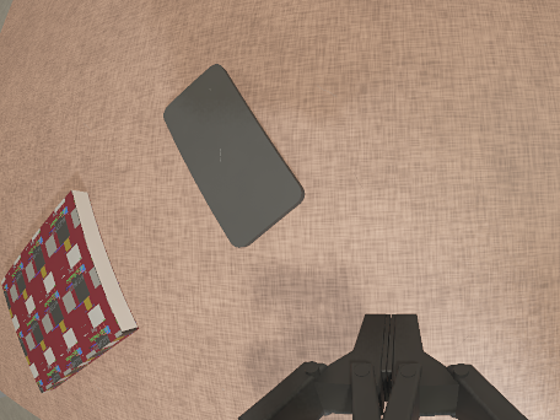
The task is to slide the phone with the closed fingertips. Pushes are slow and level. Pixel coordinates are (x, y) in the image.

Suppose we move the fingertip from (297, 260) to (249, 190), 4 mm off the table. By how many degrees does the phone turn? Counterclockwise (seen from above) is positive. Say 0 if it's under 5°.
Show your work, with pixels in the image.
In the image, it goes mostly up.
The center of mass is at (225, 150).
The push's line passes through the center of mass.
Pushing up, through the center of mass, slides it with almost no turn.
Answer: 0
